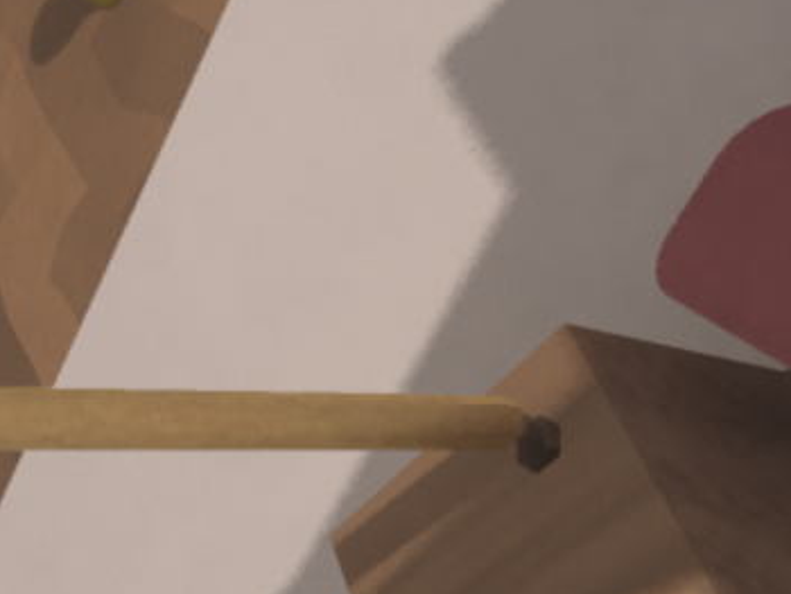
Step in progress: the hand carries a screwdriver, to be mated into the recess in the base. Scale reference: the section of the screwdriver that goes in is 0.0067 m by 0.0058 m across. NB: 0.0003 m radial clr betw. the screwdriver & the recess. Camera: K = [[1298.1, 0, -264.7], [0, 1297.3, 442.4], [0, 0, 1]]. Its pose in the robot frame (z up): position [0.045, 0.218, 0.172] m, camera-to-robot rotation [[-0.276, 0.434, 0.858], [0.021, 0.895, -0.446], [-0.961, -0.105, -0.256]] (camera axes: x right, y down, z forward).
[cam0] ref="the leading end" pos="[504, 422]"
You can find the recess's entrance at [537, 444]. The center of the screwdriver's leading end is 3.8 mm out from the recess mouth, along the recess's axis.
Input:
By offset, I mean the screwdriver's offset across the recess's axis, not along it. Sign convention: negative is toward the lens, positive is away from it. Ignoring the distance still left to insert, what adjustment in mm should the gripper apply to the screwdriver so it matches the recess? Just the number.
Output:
-2
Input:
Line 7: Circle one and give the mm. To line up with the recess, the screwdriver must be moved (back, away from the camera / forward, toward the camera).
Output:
Forward, toward the camera, 2 mm
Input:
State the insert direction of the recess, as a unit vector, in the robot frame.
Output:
[-0.01, 0.07, -1.00]
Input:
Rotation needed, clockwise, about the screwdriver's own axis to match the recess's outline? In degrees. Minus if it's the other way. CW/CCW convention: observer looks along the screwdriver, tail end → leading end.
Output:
1
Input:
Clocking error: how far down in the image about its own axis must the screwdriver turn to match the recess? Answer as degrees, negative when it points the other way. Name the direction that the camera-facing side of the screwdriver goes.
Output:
1
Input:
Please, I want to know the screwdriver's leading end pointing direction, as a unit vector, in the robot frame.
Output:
[0.00, -0.12, -0.99]
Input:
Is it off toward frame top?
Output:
Yes
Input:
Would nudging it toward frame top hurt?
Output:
Yes
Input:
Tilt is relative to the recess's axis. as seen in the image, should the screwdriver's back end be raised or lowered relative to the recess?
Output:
it should be raised.
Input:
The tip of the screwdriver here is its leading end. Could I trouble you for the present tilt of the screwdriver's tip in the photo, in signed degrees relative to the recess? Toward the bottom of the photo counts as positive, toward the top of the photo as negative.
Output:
-8°
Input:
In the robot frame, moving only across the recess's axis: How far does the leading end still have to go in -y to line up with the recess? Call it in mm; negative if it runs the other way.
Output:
-3
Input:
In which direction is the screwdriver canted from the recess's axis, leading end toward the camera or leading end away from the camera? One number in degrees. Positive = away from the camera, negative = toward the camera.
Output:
7
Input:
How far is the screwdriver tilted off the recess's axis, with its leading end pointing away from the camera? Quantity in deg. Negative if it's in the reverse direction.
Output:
7
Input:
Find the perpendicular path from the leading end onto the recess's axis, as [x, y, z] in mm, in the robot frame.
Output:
[-0.4, 2.5, 0.2]
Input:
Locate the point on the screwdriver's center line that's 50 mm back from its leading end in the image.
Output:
[153, 420]
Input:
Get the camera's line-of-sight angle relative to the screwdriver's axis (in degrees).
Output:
41°
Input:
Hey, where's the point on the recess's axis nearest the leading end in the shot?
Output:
[511, 439]
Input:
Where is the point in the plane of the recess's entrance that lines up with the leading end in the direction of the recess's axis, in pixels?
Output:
[530, 427]
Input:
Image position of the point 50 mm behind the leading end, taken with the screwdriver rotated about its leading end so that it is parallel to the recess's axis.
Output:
[133, 349]
